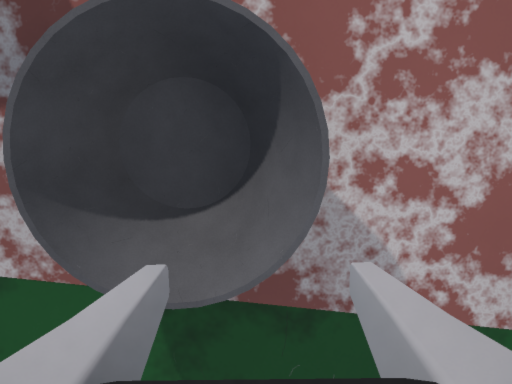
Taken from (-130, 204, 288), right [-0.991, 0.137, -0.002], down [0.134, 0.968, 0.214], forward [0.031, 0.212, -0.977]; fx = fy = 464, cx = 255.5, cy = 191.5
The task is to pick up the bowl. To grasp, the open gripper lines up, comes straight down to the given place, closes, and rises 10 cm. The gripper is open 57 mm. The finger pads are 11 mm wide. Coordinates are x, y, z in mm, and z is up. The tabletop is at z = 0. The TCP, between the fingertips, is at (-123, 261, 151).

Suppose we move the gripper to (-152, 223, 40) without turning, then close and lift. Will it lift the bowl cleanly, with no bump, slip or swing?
No

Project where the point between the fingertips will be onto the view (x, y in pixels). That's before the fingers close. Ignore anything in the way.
(302, 122)
